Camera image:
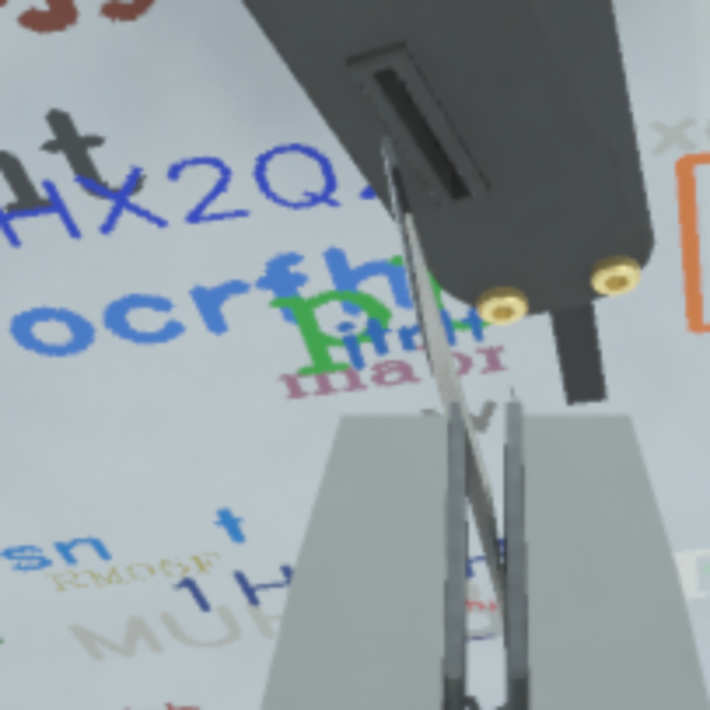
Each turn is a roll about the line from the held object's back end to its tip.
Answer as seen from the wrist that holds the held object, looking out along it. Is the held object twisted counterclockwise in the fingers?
yes

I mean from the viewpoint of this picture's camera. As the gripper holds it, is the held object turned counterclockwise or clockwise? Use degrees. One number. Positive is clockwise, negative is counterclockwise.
-6

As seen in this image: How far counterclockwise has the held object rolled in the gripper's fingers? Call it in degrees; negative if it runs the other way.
6

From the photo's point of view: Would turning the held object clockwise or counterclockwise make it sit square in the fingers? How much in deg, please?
6° clockwise
